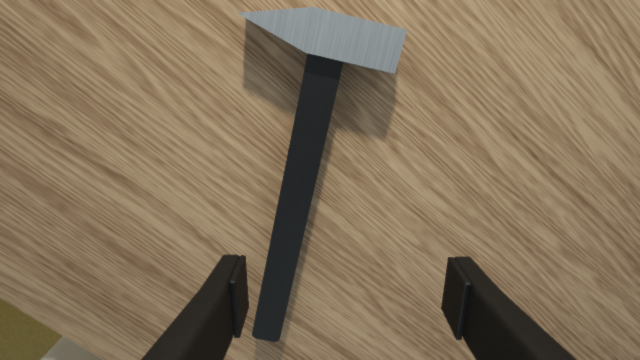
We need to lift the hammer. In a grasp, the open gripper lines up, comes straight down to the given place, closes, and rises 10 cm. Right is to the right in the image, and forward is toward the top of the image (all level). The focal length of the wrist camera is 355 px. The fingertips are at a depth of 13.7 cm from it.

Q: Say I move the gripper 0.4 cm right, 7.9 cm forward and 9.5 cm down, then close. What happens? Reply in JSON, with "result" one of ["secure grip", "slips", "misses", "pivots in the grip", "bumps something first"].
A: {"result": "secure grip"}

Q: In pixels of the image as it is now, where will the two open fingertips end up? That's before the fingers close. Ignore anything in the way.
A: (278, 66) and (410, 67)

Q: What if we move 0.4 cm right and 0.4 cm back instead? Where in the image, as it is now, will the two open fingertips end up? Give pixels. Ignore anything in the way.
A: (258, 289) and (452, 291)
